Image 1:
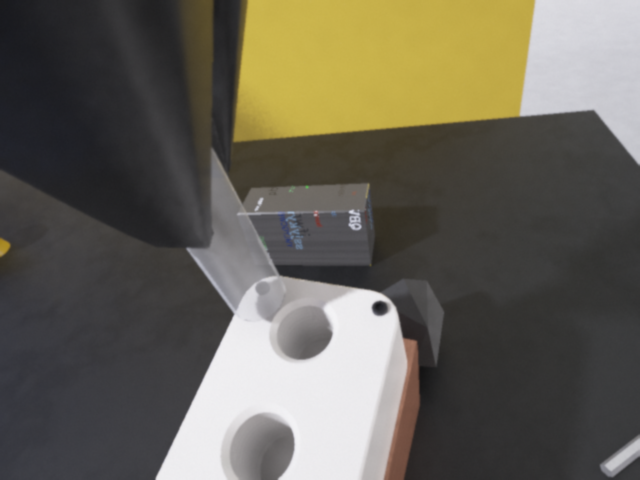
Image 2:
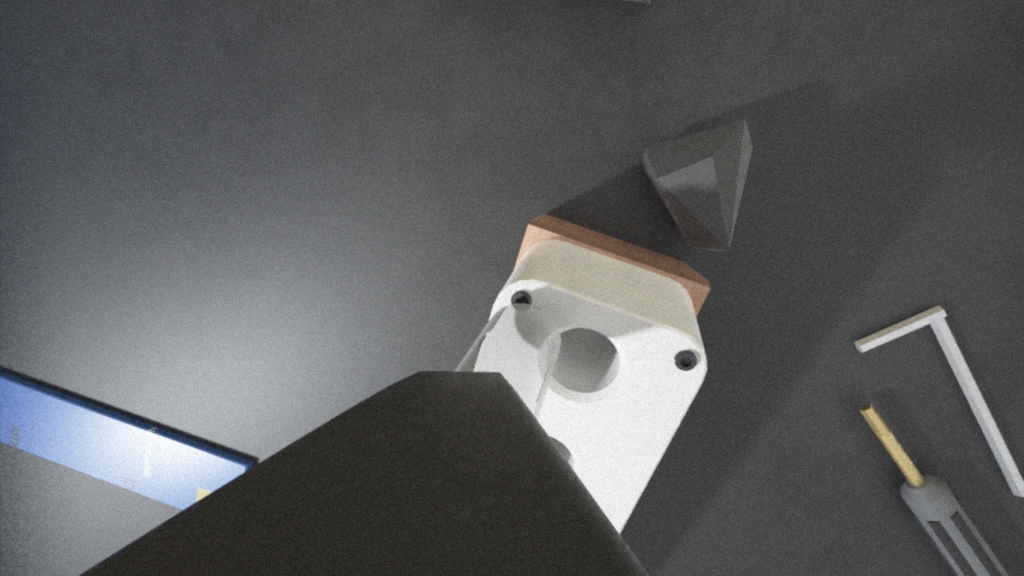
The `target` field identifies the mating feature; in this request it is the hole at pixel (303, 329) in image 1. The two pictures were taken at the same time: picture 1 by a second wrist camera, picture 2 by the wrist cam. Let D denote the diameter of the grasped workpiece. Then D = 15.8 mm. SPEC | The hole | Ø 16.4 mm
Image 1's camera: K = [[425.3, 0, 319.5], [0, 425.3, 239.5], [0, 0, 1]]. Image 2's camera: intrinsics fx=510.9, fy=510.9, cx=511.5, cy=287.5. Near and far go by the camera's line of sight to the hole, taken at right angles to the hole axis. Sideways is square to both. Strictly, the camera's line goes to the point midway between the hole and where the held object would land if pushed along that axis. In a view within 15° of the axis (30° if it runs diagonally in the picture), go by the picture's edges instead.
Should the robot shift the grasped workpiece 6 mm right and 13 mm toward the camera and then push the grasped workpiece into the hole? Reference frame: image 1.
No. Swing the grasped workpiece's tail end 2° toward the camera, pivoting on its tip. Then make that move, and slide it straight in.
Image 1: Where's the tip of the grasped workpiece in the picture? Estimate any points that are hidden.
(259,298)
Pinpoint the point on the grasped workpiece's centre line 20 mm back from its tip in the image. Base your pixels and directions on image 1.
(232,254)
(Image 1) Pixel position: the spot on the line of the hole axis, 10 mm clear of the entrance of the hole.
(292,311)
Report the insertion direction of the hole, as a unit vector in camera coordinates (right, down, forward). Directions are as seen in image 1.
[0.23, 0.61, 0.75]
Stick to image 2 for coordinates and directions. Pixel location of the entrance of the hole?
(581,365)
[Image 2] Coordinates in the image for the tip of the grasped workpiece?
(523,337)
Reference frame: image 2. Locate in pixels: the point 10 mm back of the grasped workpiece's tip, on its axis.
(513,358)
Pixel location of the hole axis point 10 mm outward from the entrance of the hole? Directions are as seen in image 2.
(577,390)
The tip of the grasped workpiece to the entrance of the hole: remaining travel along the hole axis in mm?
5 mm
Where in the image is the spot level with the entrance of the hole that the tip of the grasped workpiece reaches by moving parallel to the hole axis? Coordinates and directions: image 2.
(528,327)
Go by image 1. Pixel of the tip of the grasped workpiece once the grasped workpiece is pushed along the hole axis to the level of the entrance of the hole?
(265,307)
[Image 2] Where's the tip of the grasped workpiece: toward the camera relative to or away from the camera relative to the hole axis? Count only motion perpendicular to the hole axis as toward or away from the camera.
Toward
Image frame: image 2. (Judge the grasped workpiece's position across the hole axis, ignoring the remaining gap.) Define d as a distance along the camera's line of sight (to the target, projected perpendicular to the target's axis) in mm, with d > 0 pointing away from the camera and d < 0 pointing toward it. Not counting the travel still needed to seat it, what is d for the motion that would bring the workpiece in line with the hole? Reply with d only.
5
